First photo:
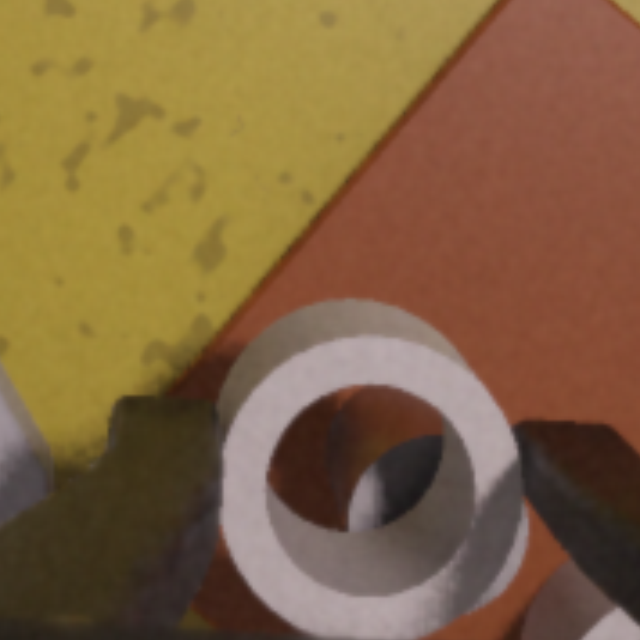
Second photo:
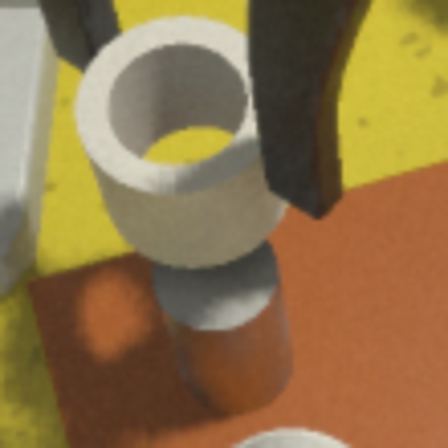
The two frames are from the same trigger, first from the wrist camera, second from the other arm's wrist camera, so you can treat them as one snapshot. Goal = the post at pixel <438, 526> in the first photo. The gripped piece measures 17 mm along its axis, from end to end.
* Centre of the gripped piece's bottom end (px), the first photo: (349, 436)
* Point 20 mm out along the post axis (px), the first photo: (474, 600)
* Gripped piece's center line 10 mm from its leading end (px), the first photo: (361, 466)
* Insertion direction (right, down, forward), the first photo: [-0.01, 0.06, 1.00]
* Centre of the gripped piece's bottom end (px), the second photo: (198, 184)
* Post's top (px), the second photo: (215, 272)
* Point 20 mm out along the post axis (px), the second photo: (193, 184)
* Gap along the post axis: 2 mm
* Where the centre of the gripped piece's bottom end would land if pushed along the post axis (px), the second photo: (200, 193)
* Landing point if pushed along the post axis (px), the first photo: (347, 430)
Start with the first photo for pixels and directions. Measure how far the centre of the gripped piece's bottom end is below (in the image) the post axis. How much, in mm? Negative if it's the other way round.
-7
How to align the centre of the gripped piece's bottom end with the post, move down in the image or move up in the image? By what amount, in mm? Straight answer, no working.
7 mm down
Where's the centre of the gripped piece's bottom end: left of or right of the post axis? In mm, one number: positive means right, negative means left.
-7
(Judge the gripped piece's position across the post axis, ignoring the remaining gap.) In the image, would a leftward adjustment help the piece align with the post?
No
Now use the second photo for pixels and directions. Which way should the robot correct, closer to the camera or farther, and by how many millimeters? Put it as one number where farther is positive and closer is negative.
-10 mm
